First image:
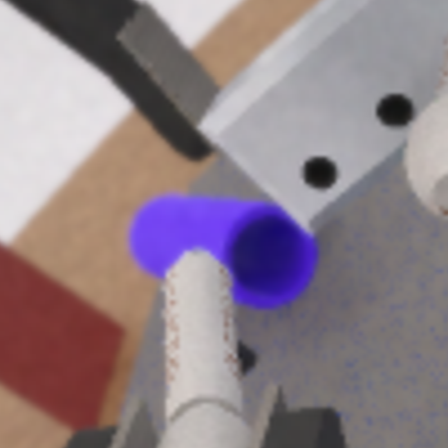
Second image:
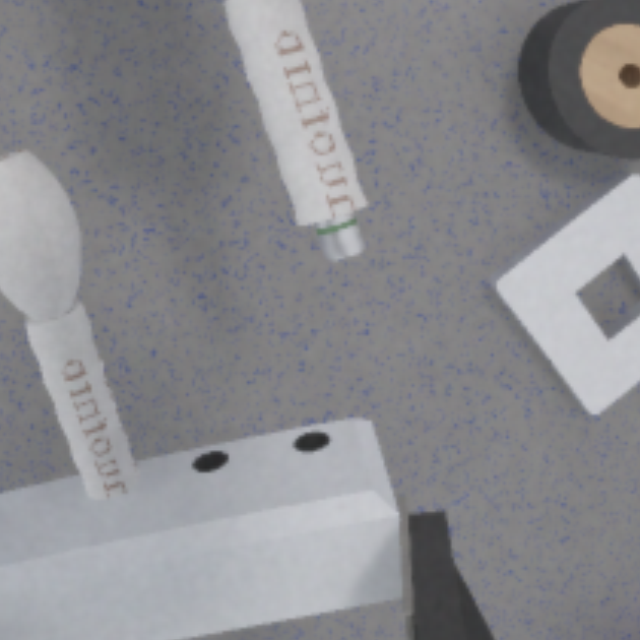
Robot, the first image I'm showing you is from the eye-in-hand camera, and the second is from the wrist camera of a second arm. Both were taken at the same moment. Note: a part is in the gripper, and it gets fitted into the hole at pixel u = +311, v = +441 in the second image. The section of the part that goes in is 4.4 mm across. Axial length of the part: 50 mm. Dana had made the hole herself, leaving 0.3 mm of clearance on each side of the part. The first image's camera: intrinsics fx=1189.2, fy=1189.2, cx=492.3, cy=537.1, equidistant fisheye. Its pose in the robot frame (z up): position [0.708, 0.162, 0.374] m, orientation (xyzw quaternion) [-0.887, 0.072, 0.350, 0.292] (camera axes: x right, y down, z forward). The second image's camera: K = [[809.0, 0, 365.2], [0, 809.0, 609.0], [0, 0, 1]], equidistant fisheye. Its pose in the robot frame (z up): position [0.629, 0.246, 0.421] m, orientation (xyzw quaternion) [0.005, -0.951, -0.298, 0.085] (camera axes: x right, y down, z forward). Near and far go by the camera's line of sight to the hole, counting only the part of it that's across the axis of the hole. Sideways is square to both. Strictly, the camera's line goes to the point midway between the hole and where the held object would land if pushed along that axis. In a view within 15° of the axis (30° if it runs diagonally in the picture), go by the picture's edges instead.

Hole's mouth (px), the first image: x=319, y=173
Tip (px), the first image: x=197, y=263
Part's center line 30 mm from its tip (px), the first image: x=206, y=422
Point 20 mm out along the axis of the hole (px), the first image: x=296, y=240
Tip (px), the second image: x=345, y=255
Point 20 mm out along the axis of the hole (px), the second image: x=286, y=304
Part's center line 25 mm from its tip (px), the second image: x=273, y=39
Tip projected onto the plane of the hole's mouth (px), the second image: x=374, y=462
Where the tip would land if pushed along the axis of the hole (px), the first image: x=243, y=167
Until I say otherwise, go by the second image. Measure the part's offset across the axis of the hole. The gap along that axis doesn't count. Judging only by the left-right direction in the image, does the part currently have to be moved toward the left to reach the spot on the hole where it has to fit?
Yes
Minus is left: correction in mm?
-7.5 mm
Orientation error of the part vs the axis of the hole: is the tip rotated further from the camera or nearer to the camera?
Nearer
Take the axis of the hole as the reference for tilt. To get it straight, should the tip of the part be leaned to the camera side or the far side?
Lean it 11.5° to the far side.
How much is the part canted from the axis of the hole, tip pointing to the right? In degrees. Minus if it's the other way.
8.9
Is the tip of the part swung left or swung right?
It's swung right.
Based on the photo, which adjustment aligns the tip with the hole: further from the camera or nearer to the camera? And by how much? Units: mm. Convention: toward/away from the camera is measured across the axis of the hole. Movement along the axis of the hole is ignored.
Further, 7.3 mm
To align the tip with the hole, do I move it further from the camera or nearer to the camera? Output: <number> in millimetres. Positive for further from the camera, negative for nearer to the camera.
7.3
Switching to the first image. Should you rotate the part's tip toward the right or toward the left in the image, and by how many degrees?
Toward the right, 14.1°
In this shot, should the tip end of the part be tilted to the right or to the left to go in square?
It should be tilted to the right.
